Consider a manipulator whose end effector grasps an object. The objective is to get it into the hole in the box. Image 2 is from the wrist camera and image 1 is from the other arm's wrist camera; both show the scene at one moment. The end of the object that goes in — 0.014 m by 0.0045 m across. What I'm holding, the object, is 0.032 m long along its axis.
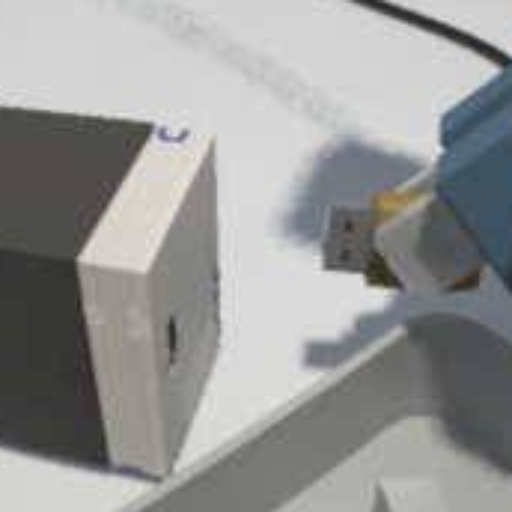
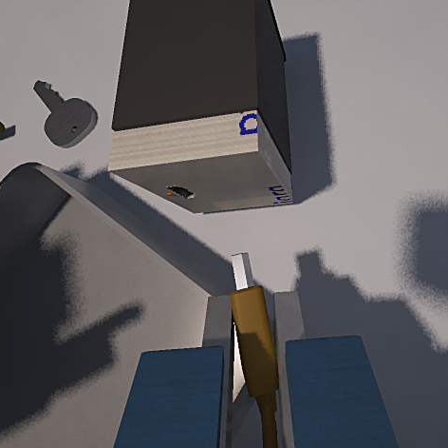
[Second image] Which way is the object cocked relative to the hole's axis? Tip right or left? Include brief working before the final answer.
Tip at [240, 255]
30 mm back along its center line: [262, 374]
If it were straight, that would be at [241, 379]
The difference has a component of 20.4 px right
At about 3.97 px/mm, that's 20.4 / 3.97 = 5.1 mm
Its tail end leans asin(5.1 / 30) = 10° that way, so its tip points left
Answer: Left

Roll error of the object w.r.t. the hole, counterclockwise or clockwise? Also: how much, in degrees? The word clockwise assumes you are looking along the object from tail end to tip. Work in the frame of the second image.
Clockwise, 16°

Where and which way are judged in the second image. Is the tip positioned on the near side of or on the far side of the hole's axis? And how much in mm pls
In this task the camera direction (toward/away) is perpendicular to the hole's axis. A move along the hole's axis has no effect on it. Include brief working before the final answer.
The second image: tip at [240, 255], hole at [183, 192]
The first image: tip at [325, 234], hole at [172, 344]
Let g be the gap along the axis, d the offset away from the second image's camera, and s the offset to the right in the second image
s ≈ 18.0 mm
In the second image it looks 17.5 mm out along the axis: 0.96 g + 0.29 d - 0.02 s = 17.5
In the first image it looks -26.7 mm across the axis (down is positive): 0.91 d - 0.42 s = -26.7
Solving: g = 25.0 mm, d = -21.0 mm
Answer: Near side, 21.0 mm
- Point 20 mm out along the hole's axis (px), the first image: [274, 362]
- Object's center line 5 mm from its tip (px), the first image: [350, 236]
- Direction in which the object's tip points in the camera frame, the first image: [-0.99, -0.09, 0.11]
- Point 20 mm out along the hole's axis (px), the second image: [180, 250]
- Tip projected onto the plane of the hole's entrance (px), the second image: [239, 172]
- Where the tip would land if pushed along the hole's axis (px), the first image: [204, 217]
